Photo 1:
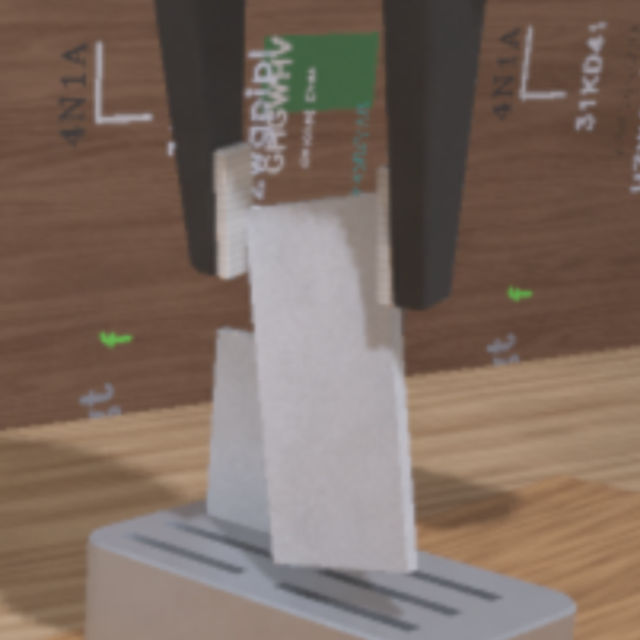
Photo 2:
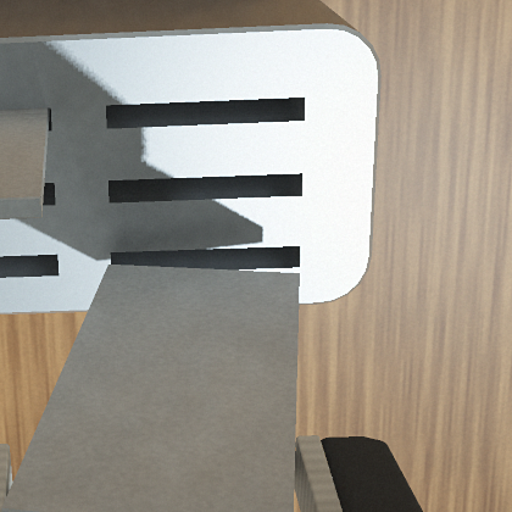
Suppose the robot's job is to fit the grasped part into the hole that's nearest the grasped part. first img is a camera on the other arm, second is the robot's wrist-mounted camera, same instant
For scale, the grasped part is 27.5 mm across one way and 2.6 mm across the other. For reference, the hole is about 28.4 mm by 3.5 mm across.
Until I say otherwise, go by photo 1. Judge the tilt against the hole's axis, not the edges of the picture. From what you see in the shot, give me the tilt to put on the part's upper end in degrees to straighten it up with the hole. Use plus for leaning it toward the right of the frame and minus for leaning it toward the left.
9°
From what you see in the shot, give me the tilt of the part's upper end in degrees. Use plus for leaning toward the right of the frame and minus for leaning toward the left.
-9°
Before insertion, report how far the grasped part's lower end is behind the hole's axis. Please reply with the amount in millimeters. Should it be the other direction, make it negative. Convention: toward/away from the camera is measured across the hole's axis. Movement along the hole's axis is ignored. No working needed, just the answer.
1
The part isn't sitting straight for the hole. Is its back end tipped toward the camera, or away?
Away
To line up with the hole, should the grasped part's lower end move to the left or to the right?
right
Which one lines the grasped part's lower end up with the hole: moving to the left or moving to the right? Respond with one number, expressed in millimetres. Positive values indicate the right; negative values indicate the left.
1
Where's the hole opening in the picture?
[344, 606]
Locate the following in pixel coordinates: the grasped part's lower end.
[343, 567]
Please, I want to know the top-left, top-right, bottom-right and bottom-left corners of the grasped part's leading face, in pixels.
[273, 563], [283, 560], [417, 570], [407, 573]
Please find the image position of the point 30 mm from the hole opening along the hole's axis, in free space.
[360, 434]
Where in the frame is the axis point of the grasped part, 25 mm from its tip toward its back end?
[332, 419]
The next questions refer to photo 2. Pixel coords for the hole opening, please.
[205, 260]
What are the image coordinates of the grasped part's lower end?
[202, 276]
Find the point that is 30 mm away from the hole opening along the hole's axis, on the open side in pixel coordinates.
[232, 354]
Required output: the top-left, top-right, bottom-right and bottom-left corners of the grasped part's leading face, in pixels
[108, 263], [299, 272], [299, 289], [109, 279]
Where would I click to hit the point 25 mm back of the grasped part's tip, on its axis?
[183, 356]
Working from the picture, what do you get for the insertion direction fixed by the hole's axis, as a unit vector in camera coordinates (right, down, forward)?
[0.03, -0.33, 0.94]
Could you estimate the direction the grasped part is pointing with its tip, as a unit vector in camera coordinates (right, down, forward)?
[0.23, -0.32, 0.92]
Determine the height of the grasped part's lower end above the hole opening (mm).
7
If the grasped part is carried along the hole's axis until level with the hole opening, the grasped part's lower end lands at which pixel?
[197, 258]
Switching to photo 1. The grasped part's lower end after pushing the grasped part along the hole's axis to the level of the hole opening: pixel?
[339, 603]
